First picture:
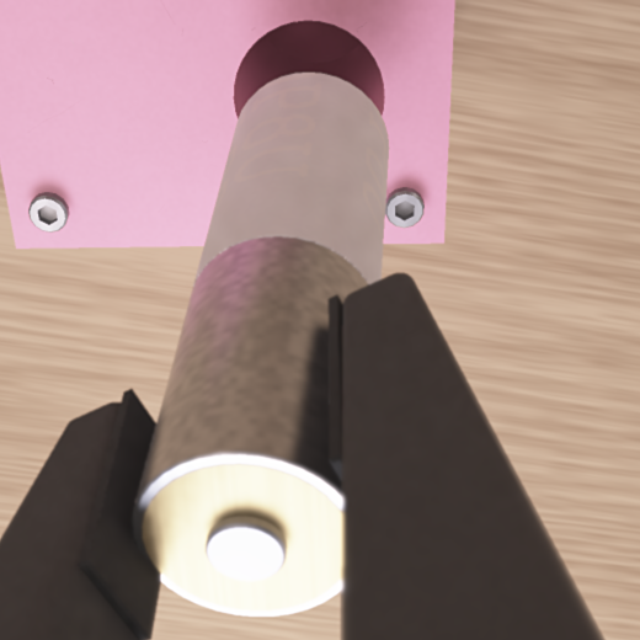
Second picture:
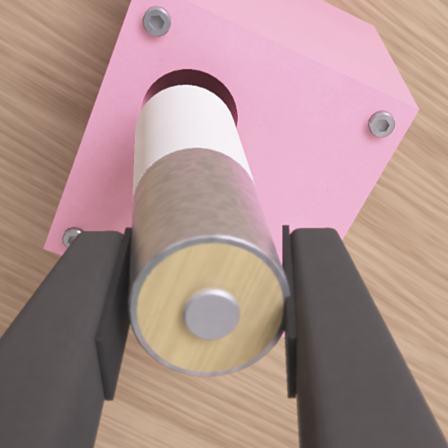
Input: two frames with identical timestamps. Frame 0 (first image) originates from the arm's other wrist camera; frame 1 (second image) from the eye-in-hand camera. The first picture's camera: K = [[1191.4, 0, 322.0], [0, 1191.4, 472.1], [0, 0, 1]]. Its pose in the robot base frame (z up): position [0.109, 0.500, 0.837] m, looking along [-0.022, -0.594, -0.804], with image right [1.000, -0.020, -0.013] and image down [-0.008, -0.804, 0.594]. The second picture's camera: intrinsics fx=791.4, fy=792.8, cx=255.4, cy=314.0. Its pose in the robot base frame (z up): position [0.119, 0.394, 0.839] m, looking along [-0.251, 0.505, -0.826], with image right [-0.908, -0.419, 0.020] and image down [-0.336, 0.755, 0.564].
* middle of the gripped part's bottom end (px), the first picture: (311, 145)
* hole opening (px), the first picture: (309, 98)
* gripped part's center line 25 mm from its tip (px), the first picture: (292, 261)
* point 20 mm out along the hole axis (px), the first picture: (305, 159)
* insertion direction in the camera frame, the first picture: [0.01, -0.59, 0.80]
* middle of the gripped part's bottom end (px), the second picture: (185, 135)
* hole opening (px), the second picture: (189, 117)
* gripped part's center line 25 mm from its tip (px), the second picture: (192, 184)
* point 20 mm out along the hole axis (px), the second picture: (183, 158)
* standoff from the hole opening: 1.28 cm
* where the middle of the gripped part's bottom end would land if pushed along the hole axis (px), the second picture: (189, 110)
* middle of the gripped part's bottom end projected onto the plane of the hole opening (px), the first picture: (313, 107)

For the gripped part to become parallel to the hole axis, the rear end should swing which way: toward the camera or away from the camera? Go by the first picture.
toward

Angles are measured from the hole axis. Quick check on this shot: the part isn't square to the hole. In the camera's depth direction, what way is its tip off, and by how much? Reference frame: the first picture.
Toward the camera, 7°

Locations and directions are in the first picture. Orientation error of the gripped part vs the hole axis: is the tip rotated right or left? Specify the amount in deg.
right, 3°

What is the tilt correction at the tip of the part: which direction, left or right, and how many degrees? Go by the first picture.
Left, 3°

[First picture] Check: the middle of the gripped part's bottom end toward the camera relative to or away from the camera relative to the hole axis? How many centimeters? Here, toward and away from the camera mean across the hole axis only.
away, 0.12 cm

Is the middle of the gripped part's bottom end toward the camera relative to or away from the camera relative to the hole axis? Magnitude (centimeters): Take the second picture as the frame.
toward, 0.13 cm

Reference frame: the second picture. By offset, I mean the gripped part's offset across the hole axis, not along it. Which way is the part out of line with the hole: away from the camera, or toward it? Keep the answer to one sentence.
It is out of line toward the camera.
